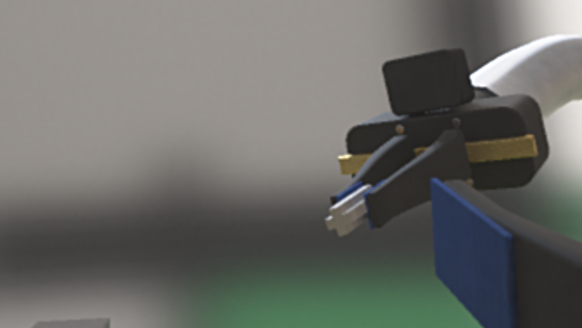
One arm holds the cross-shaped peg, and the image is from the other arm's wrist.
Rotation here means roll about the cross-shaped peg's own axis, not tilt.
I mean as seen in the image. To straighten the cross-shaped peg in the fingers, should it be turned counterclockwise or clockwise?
clockwise
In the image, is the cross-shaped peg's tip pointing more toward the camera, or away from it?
toward
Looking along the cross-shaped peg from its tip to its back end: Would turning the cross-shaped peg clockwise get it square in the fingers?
yes
